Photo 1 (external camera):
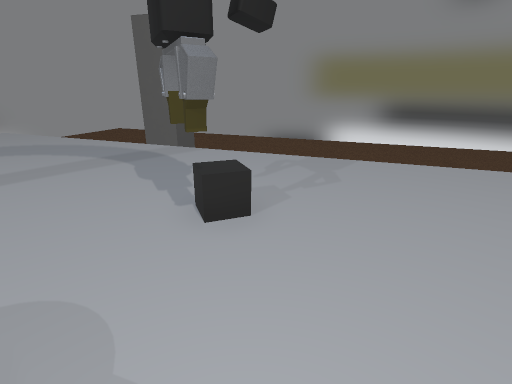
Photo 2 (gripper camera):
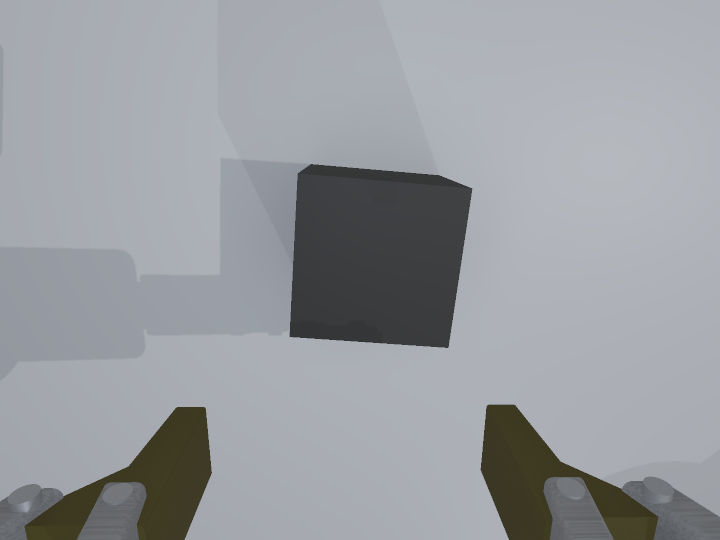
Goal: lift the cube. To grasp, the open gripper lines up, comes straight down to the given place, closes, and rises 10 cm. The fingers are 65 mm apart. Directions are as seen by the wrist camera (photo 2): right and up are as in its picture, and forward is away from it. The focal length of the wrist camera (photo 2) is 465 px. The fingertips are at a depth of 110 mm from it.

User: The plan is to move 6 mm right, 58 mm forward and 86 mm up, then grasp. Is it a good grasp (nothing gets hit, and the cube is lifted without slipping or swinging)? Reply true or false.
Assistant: false

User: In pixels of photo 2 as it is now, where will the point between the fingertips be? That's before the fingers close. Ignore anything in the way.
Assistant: (369, 144)

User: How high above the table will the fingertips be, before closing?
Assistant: 14 mm

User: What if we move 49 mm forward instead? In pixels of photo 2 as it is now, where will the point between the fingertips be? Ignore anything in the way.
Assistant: (351, 387)

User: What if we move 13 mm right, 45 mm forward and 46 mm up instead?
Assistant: (390, 253)

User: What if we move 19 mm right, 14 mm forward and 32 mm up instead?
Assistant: (418, 302)

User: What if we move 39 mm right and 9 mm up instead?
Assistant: (513, 401)

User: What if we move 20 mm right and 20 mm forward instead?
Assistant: (421, 413)

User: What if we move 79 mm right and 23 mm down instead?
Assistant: (680, 538)

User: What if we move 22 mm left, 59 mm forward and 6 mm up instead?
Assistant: (290, 364)

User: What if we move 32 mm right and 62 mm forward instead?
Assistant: (438, 379)
